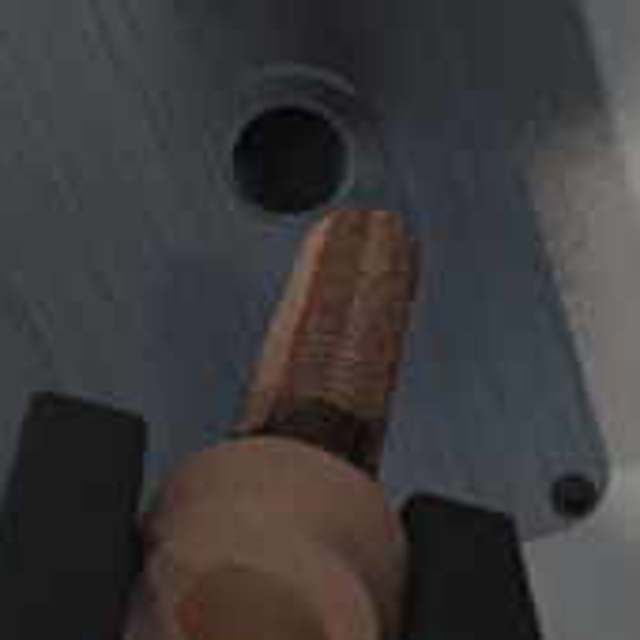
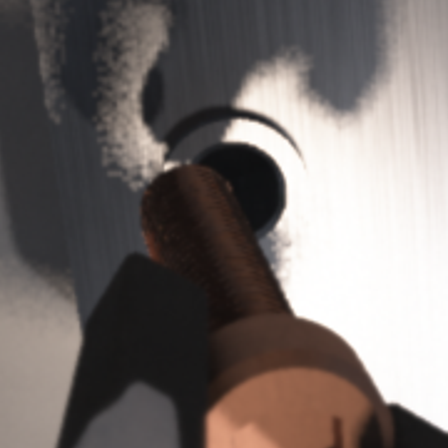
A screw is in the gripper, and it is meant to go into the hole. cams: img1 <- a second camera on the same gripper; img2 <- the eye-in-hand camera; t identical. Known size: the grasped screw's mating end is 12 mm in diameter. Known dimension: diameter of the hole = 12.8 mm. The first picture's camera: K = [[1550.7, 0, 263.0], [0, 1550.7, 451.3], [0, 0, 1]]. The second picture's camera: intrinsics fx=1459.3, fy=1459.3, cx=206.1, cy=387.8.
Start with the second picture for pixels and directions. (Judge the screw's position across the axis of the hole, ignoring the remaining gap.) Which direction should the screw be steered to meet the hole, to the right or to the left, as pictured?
It should be steered to the right.

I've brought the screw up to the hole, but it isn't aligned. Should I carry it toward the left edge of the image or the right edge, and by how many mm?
The right edge, 6.3 mm

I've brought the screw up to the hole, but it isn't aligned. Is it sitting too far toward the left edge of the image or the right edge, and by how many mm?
The left edge, 6.3 mm

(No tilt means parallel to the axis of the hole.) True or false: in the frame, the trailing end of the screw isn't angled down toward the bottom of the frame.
False

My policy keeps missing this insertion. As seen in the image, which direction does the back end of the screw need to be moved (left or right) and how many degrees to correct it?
Left, 8 degrees

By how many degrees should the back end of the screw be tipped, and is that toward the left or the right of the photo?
8°, toward the left.

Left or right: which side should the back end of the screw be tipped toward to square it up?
Left

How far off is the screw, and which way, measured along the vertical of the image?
3.0 mm toward the top
